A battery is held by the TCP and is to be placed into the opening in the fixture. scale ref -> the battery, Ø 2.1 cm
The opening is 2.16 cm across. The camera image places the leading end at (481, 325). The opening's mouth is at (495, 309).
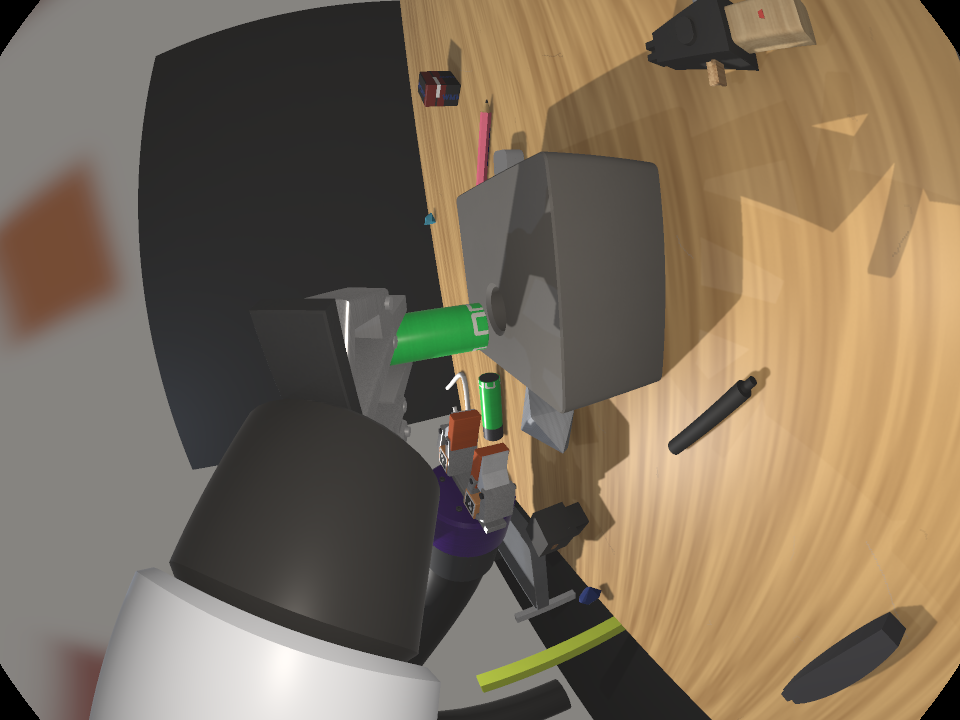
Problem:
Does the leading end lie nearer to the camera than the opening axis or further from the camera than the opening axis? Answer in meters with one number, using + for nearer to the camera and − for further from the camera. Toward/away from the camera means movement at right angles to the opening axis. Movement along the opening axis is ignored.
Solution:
0.0075

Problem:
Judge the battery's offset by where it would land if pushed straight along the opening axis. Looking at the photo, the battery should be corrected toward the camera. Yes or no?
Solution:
No

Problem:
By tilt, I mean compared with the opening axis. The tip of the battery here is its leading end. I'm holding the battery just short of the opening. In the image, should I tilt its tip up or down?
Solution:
Up

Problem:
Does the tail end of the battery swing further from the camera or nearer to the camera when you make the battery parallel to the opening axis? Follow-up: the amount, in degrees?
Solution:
0°

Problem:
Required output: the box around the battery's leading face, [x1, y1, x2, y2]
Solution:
[474, 302, 489, 348]

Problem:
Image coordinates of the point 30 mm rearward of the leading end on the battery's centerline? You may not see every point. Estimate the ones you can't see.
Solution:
(414, 336)

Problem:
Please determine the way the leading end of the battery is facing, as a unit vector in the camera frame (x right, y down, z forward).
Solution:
[0.95, -0.17, 0.27]

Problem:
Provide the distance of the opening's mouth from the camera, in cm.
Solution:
16.8 cm

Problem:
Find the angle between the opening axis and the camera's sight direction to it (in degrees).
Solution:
70°

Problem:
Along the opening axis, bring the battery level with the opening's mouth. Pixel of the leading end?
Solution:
(503, 321)

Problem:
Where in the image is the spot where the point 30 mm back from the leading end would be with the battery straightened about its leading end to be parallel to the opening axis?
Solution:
(415, 339)

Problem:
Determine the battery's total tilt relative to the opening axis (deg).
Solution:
2°
